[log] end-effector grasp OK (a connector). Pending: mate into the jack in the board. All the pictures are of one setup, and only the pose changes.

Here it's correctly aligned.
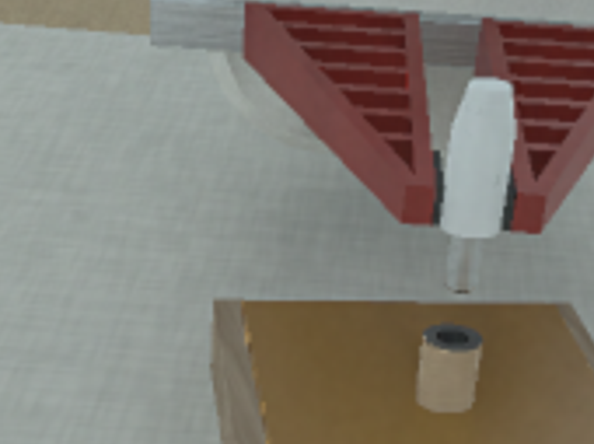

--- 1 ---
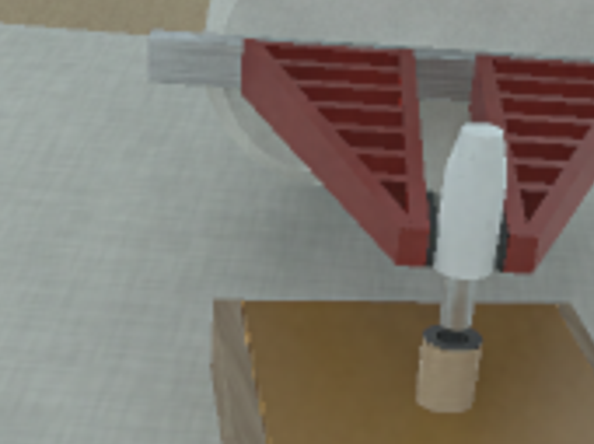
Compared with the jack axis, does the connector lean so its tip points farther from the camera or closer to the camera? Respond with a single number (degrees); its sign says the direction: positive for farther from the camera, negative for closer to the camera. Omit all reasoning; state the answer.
0
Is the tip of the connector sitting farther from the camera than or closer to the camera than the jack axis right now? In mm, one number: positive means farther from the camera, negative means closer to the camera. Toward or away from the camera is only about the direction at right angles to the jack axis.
0.0
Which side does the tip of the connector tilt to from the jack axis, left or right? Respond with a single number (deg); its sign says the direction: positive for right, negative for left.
0
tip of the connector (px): (454, 327)

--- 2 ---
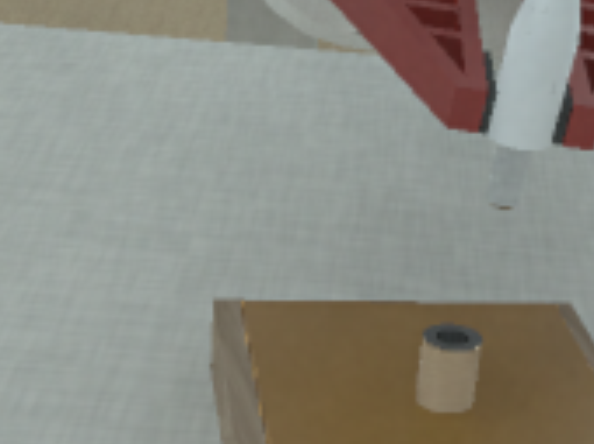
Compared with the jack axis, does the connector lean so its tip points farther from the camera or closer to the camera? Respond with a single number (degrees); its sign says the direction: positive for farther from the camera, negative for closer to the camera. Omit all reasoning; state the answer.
3
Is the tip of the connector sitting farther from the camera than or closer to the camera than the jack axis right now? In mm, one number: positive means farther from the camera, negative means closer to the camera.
-6.4
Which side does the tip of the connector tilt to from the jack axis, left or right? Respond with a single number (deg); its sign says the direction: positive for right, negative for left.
-5
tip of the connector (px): (500, 203)

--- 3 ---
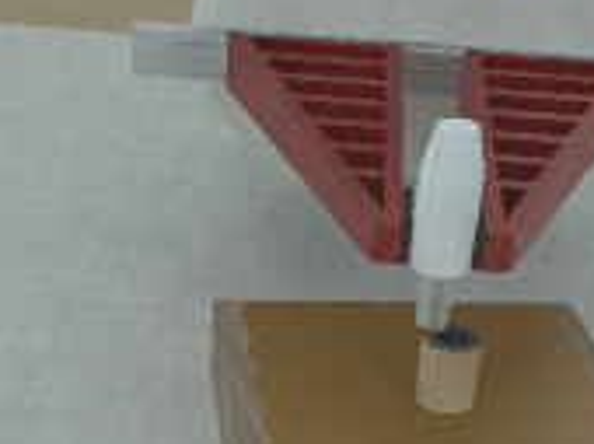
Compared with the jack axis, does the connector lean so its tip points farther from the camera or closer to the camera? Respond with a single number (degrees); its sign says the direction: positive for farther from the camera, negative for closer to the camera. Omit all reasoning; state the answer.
0
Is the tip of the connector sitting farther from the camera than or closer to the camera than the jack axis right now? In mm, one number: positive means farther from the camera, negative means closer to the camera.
-5.4
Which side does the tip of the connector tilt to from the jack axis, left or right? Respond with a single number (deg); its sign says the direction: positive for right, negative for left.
0
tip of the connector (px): (430, 326)

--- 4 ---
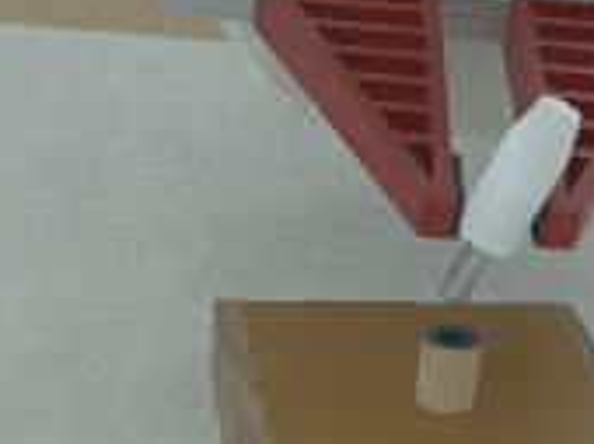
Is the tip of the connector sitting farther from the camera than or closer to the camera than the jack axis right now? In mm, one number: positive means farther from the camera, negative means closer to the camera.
-10.6
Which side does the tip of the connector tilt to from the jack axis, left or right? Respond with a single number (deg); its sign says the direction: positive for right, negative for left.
-21
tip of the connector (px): (450, 297)

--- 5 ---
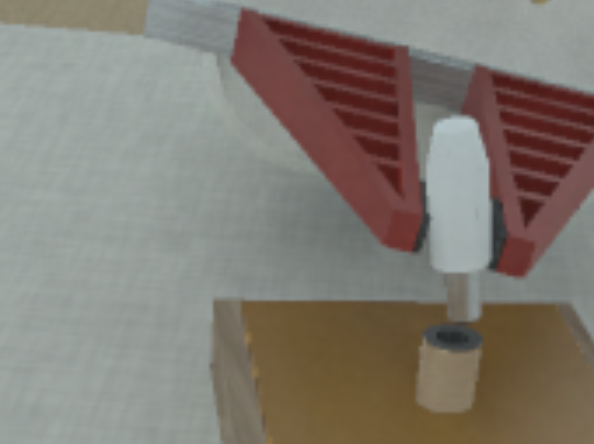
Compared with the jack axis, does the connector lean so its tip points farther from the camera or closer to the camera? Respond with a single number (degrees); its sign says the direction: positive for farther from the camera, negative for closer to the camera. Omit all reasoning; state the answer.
3
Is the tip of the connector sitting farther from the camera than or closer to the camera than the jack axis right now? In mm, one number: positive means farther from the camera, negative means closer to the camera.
1.3
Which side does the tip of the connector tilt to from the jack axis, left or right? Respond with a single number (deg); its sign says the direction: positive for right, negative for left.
10
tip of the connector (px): (464, 319)
